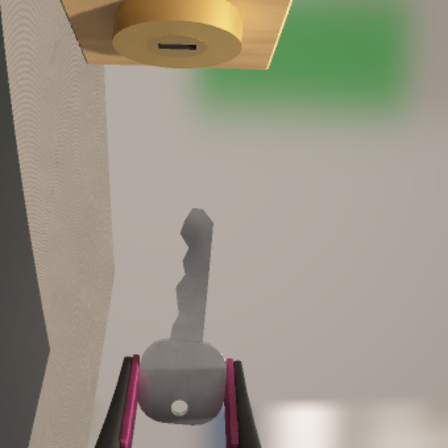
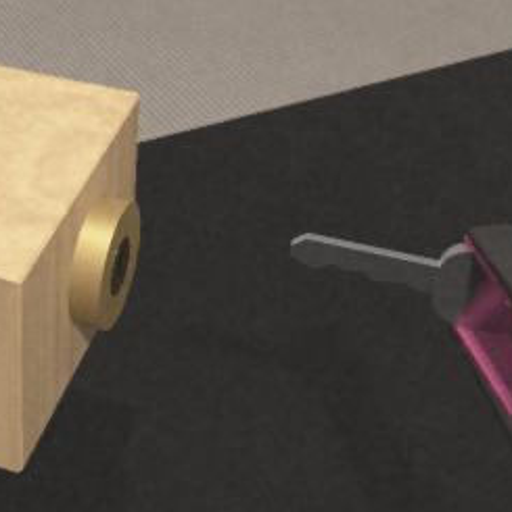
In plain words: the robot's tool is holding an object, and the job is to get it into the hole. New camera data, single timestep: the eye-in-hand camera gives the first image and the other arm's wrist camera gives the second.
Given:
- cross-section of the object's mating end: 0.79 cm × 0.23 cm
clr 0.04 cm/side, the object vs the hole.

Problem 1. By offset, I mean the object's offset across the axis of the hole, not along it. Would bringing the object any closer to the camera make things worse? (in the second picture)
No
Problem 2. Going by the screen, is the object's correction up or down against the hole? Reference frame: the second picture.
The correction is down on the screen.
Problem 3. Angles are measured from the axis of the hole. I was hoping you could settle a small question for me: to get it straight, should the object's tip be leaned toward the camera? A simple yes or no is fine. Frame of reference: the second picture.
No
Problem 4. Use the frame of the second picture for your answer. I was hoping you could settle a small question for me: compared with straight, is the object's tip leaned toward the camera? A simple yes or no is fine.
Yes
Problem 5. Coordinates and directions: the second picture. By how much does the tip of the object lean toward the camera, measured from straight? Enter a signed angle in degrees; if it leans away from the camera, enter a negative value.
6°
